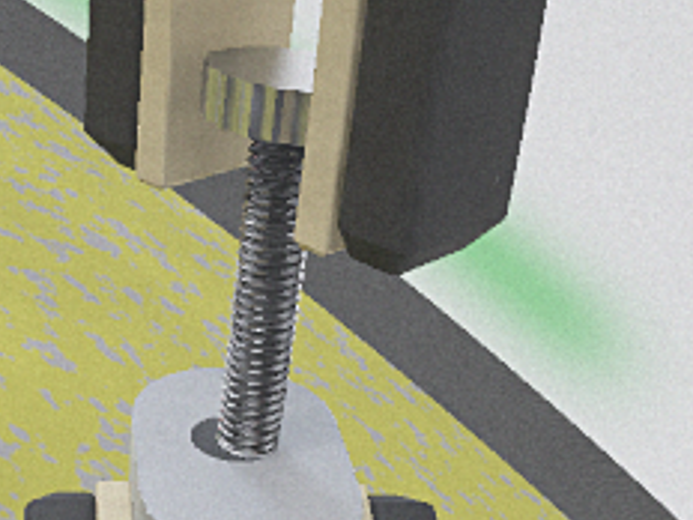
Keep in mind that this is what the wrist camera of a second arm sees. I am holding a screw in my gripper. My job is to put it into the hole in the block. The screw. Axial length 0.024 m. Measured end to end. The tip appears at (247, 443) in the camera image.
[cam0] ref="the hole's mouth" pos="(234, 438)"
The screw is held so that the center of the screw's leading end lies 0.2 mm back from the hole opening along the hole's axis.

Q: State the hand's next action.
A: Move the screw 0.8 mm to the left and 0.8 mm away from the viewer. Then push it straight in.
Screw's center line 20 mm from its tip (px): (285, 135)
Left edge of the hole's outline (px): (190, 433)
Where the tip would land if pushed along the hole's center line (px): (246, 446)
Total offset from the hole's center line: 1.1 mm
